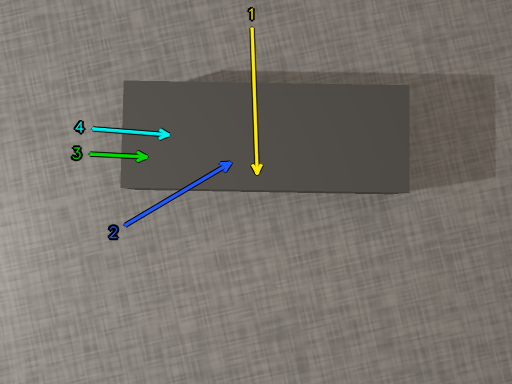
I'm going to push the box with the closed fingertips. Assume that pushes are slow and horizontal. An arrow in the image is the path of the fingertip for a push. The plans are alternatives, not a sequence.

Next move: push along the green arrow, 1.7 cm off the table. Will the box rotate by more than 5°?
No

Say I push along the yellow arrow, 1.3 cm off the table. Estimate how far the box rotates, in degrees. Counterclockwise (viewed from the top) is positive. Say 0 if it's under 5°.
21
